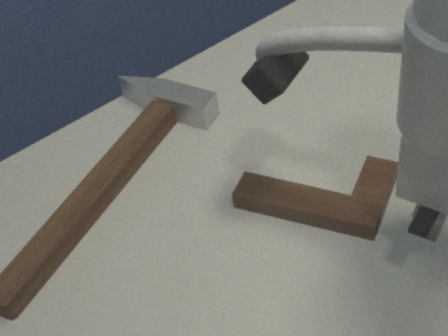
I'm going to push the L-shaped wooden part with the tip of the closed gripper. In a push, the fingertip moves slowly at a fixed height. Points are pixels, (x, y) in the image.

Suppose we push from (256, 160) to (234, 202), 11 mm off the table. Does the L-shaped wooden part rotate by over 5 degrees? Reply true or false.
true
